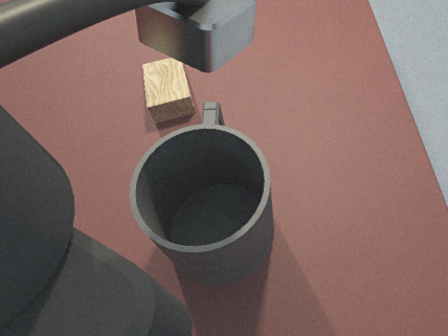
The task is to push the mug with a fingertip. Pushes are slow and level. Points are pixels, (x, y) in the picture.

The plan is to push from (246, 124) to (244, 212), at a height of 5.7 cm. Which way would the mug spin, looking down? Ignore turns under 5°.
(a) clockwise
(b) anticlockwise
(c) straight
a
